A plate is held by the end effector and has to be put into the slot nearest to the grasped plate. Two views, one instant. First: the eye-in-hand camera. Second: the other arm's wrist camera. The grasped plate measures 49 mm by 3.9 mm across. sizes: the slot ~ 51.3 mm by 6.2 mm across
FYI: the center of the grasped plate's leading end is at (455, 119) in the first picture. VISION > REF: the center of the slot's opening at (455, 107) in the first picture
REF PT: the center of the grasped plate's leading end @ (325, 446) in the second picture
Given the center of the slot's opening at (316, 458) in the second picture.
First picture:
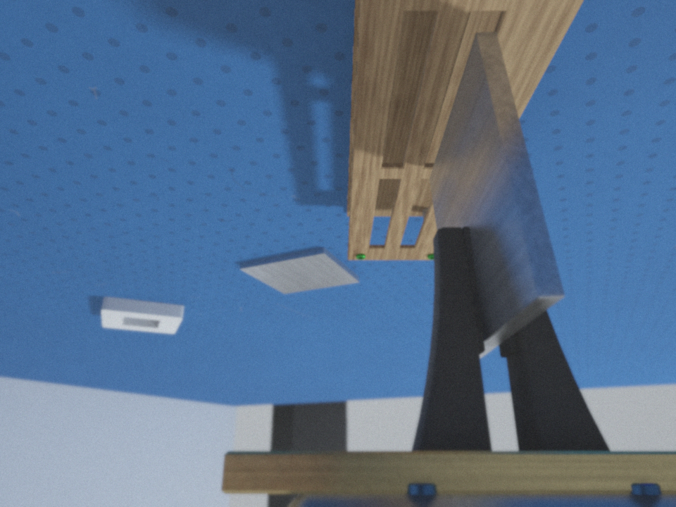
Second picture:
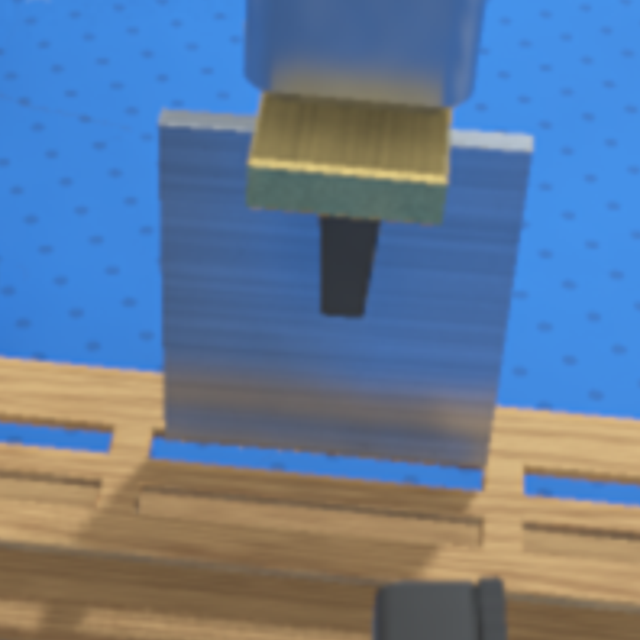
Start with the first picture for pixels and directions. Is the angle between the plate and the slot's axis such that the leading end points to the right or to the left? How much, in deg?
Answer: left, 3 deg

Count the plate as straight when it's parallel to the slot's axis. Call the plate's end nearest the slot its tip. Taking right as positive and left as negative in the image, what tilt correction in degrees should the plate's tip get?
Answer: 3°

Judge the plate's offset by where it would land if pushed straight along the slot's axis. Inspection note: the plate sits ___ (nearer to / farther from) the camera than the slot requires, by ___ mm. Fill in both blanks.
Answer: Farther from, 1.3 mm

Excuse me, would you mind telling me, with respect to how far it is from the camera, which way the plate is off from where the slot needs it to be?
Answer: Too far from the camera

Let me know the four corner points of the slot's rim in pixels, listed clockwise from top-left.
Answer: (471, 12), (504, 12), (445, 168), (424, 168)

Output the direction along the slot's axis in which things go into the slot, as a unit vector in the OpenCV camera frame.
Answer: [0.00, -0.92, 0.40]

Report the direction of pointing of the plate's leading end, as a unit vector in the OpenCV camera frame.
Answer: [-0.04, -0.91, 0.42]

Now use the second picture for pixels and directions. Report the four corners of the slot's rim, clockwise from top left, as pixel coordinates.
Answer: (153, 429), (484, 461), (483, 489), (147, 456)

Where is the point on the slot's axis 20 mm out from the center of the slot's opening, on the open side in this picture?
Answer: (324, 355)

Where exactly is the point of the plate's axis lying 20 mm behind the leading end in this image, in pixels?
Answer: (332, 338)

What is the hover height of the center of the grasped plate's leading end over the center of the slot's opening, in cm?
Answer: 0.26 cm

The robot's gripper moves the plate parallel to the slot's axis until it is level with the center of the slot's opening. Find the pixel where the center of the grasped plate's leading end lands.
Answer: (324, 459)

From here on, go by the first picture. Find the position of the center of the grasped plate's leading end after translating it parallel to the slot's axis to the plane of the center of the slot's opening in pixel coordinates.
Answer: (454, 110)
